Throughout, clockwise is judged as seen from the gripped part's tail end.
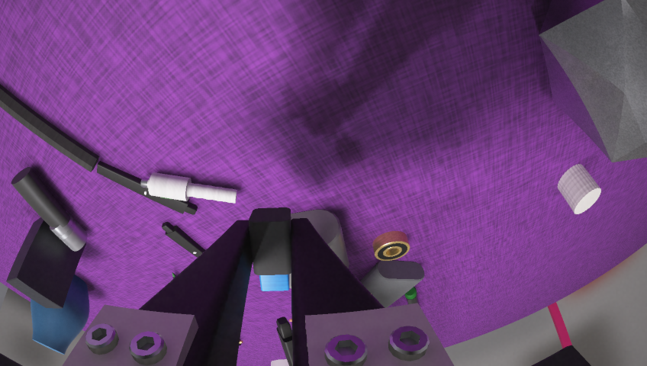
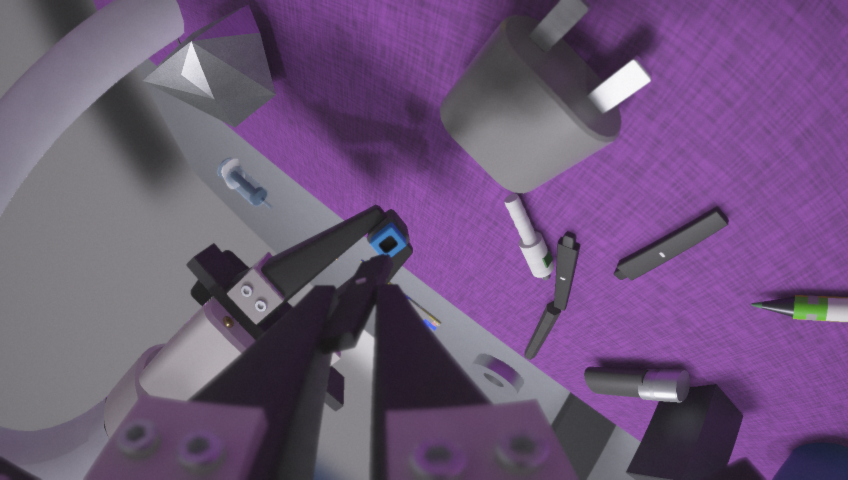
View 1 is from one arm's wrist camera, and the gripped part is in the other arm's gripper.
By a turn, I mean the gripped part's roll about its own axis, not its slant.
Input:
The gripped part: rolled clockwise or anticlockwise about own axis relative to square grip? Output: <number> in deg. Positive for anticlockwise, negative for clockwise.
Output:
17.8
